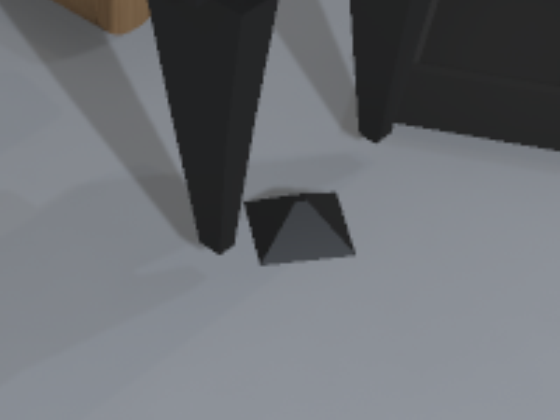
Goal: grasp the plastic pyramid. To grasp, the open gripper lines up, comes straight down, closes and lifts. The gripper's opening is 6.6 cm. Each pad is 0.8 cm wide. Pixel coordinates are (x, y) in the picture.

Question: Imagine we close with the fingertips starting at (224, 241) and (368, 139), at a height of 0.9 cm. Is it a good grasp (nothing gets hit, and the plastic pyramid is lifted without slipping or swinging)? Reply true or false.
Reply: false
